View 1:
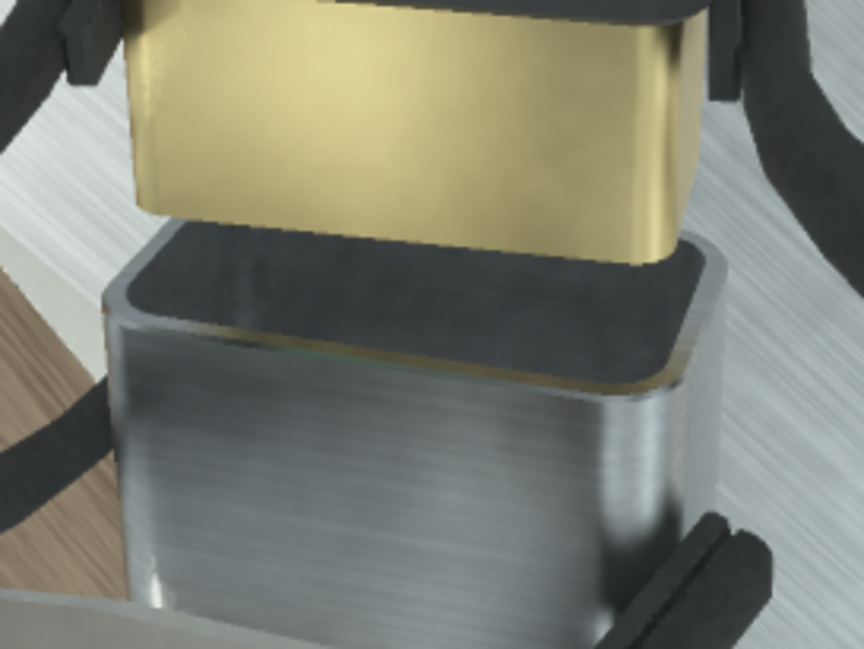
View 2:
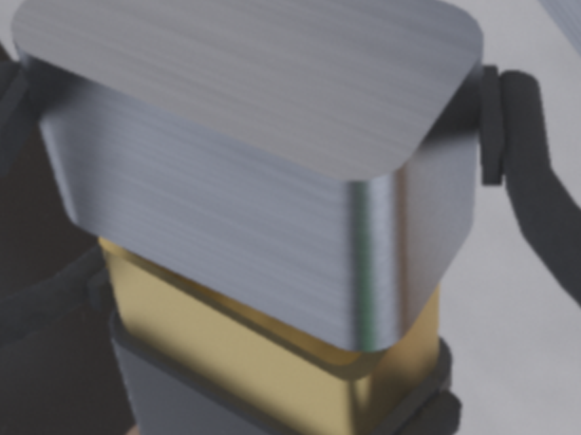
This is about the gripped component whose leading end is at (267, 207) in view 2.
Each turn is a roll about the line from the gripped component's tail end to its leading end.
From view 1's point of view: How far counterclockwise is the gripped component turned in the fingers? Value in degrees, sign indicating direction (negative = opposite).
26
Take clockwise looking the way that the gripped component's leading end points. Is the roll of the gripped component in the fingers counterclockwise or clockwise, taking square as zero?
Clockwise
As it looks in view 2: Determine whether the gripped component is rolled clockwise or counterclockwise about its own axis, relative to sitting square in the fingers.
Clockwise
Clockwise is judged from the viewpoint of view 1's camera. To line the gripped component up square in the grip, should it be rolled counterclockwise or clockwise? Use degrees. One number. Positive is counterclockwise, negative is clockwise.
-26
